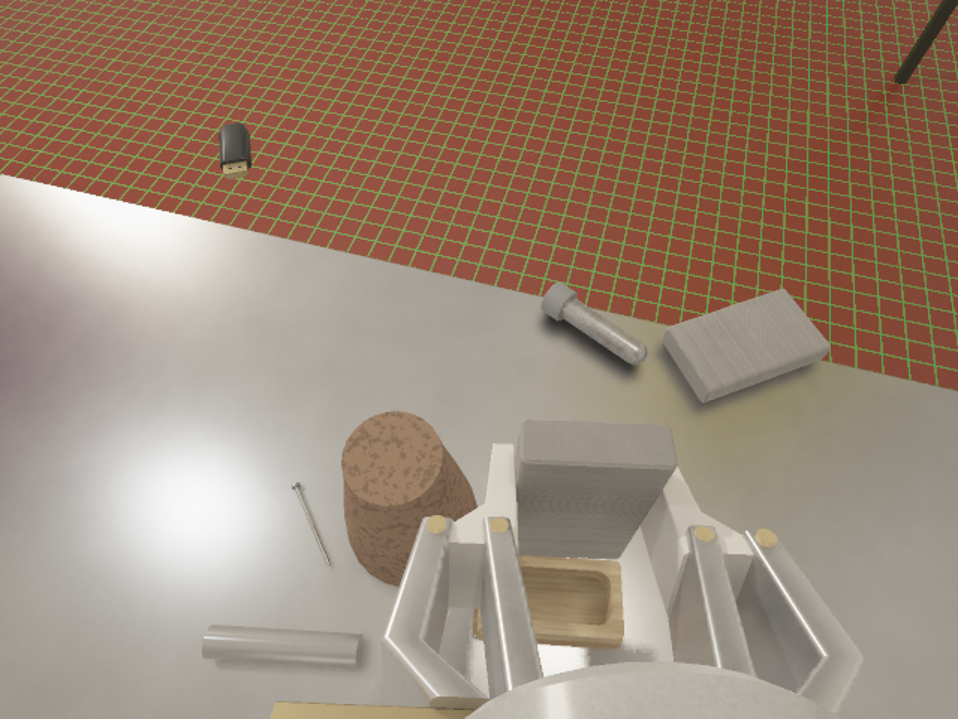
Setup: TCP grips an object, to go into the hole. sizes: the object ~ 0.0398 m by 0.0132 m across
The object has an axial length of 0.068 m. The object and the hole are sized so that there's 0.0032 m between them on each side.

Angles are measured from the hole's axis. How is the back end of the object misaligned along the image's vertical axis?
Tilted up
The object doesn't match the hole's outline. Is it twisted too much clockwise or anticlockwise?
anticlockwise
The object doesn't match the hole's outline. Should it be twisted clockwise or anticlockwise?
clockwise
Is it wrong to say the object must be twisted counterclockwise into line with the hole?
Yes
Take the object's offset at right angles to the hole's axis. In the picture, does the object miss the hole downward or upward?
It misses upward in the picture.
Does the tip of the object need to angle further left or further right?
Further right
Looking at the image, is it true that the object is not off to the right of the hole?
No
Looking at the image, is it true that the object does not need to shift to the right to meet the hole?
Yes
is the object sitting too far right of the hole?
yes
